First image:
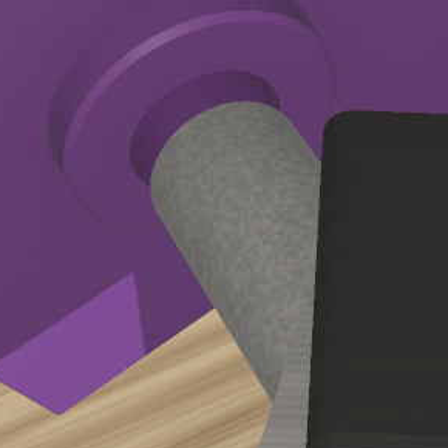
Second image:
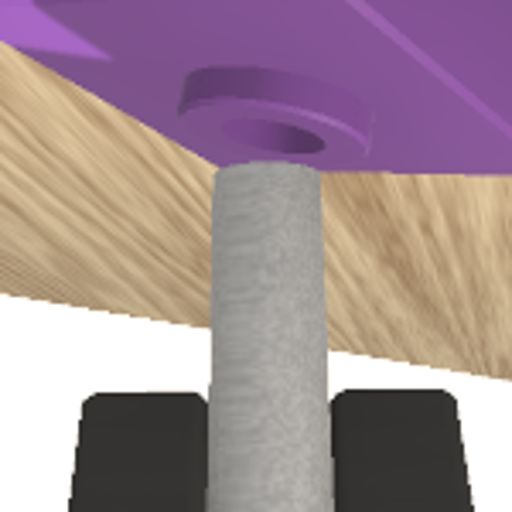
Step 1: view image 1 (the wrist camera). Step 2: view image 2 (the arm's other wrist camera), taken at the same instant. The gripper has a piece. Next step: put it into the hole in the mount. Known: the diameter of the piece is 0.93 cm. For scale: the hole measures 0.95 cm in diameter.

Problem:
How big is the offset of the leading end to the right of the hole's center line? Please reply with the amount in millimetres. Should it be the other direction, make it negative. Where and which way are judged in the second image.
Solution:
0.0
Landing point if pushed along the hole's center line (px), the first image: (205, 133)
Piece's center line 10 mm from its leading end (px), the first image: (298, 278)
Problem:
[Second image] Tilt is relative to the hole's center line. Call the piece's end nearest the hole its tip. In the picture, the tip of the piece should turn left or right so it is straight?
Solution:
right
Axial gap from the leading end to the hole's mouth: 3.1 mm
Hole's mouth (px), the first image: (206, 133)
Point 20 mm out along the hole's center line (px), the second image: (232, 429)
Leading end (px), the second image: (266, 176)
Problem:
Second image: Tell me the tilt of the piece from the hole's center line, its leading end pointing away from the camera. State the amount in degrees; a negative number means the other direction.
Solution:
+1
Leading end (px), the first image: (226, 170)
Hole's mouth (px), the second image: (272, 136)
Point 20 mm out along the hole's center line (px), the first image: (353, 397)
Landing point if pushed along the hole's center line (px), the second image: (272, 136)
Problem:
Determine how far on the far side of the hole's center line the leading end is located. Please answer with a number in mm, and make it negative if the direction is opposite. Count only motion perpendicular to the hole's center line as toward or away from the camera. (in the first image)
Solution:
0.0
